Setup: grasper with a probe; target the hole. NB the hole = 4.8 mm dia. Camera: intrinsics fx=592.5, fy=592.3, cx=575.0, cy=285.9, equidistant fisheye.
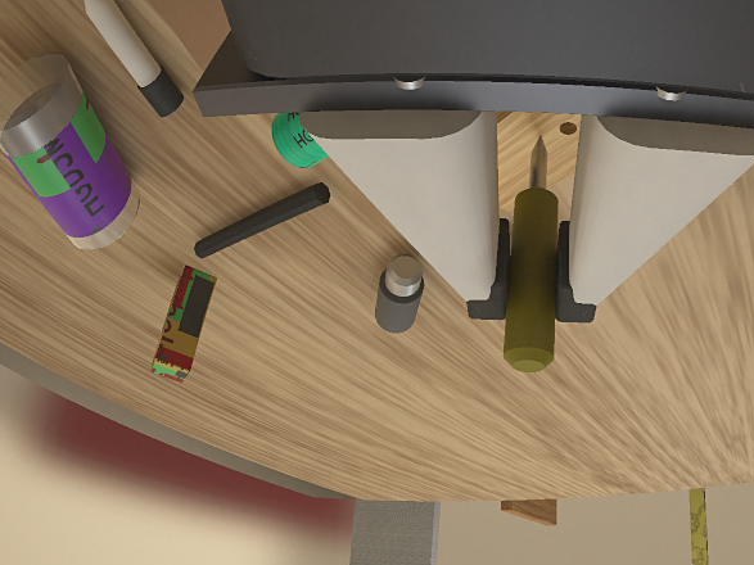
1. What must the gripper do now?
Move the probe 7.3 mm right and 3.4 mm to the near side. Then slide it straight in.

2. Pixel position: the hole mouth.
x=568, y=128

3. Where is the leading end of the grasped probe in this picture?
x=540, y=136

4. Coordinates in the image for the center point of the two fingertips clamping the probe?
x=532, y=288

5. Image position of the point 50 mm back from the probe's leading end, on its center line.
x=531, y=297

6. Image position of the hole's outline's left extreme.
x=559, y=128

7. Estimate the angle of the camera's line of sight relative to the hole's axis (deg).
44.5°

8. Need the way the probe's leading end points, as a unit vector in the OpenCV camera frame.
[0.01, -0.86, 0.50]

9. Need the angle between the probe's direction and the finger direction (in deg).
91.5°

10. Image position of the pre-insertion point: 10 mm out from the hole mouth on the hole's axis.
x=567, y=155

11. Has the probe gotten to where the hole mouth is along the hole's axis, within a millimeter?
Yes

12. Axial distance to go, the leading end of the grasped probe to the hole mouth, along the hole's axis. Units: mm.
0.2 mm

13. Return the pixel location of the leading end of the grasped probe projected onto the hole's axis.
x=568, y=128
